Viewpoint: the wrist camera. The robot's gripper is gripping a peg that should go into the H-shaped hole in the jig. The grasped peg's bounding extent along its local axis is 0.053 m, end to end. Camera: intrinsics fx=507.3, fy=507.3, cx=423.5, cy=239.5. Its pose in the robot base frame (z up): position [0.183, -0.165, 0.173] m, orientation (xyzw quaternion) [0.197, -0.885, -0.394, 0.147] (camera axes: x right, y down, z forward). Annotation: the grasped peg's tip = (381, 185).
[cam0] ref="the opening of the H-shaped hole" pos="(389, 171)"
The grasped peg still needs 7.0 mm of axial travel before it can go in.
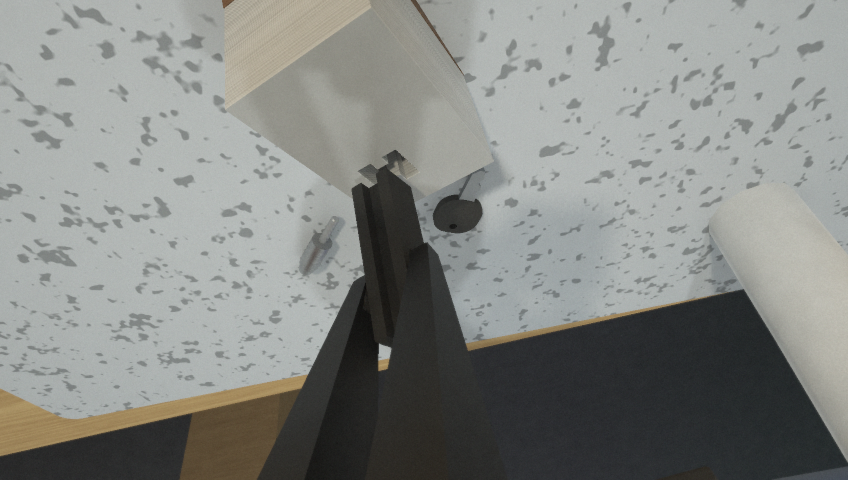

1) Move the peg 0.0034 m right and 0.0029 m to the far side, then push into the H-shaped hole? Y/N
No. Twist the peg 3° clockwise, as seen from its rear end. Then make that move, and push it straight in.

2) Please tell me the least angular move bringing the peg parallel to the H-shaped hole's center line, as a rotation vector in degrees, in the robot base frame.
[0, -1, 0]

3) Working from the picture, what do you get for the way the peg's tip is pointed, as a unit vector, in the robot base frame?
[0.15, -0.09, -0.98]

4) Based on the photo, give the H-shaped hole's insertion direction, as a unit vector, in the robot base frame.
[0.16, -0.09, -0.98]

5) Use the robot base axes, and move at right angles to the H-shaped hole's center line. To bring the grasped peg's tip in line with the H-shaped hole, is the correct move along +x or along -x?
-x
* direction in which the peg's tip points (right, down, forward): [-0.19, -0.83, 0.52]
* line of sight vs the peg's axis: 52°
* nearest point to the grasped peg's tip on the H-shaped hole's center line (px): (392, 188)
